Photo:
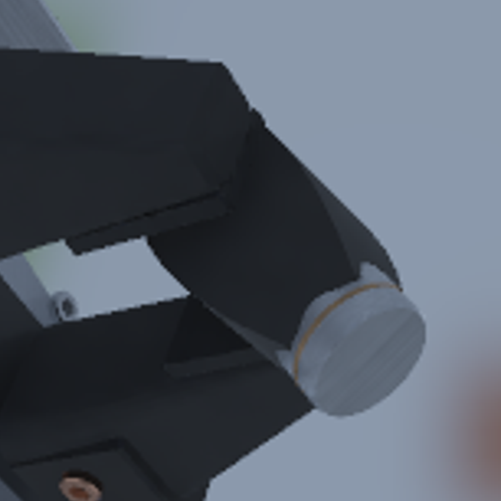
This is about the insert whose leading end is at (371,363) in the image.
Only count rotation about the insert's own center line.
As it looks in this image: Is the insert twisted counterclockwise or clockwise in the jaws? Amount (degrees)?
Counterclockwise, 11.6 degrees
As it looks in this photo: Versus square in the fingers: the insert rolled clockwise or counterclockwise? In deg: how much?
Counterclockwise, 11.6 degrees
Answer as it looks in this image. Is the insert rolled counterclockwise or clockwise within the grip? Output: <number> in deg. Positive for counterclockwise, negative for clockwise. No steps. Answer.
11.6
